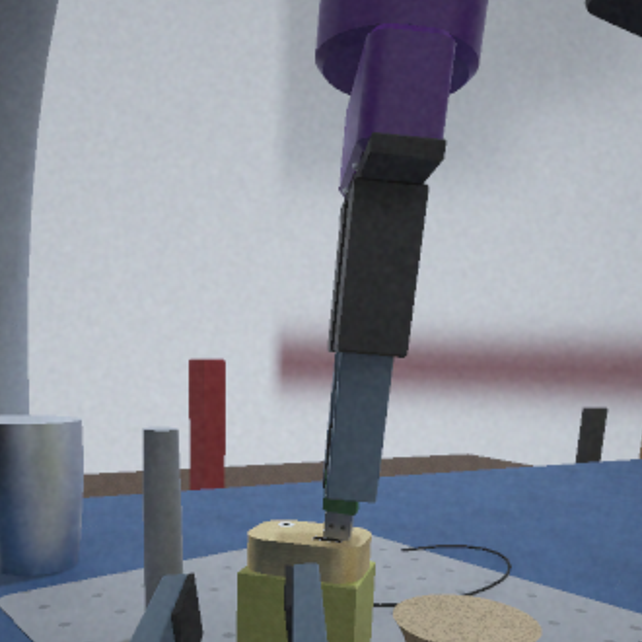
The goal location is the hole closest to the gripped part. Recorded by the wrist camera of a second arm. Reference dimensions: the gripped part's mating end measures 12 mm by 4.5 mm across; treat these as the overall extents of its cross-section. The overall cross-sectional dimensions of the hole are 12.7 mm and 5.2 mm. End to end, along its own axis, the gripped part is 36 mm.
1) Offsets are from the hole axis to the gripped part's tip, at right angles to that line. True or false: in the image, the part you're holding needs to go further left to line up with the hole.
True
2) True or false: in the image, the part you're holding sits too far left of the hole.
False
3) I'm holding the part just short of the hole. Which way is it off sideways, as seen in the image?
Right.
